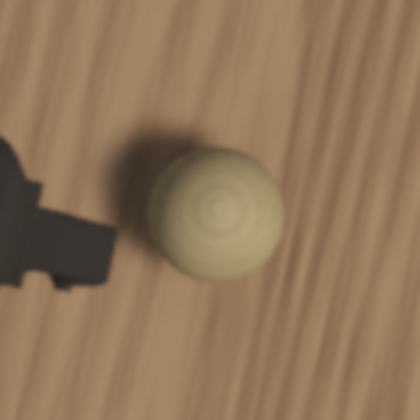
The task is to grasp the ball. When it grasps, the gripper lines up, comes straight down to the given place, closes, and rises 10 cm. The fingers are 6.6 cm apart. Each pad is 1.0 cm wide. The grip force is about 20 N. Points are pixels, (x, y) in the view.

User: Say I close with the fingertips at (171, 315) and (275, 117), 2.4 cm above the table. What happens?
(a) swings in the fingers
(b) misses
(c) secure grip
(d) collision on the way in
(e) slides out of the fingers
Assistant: c
